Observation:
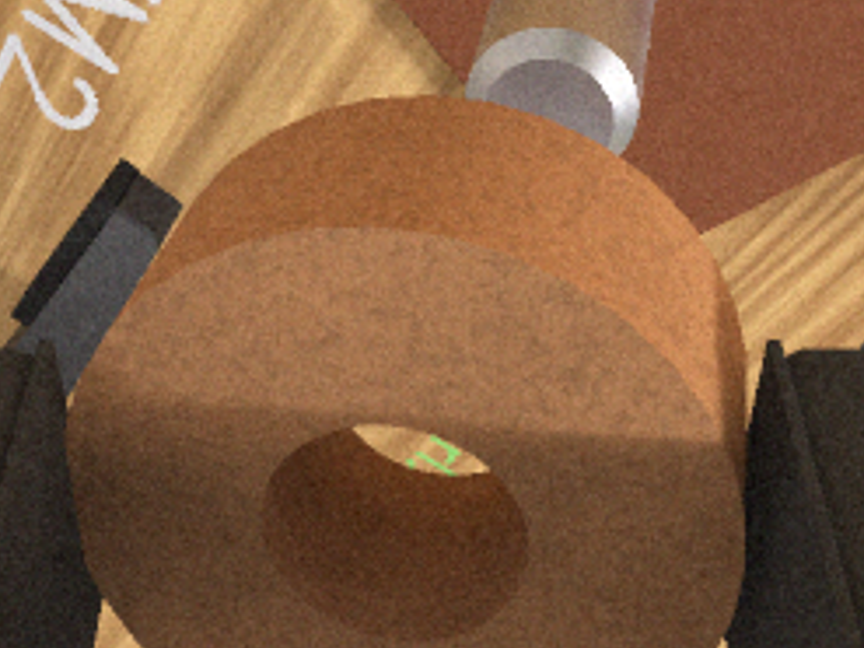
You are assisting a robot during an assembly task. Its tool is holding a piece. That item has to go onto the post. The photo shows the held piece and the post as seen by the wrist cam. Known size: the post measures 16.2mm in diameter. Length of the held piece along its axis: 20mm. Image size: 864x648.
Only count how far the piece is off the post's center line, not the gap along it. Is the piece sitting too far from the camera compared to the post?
Yes
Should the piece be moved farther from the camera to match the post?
No
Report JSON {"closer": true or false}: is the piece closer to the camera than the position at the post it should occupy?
{"closer": false}
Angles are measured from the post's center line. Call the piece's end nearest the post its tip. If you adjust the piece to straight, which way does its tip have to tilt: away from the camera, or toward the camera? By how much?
Toward the camera, 8 degrees
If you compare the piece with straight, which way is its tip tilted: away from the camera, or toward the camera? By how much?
Away from the camera, 8 degrees
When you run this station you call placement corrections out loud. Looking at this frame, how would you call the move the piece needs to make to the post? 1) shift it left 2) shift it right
2
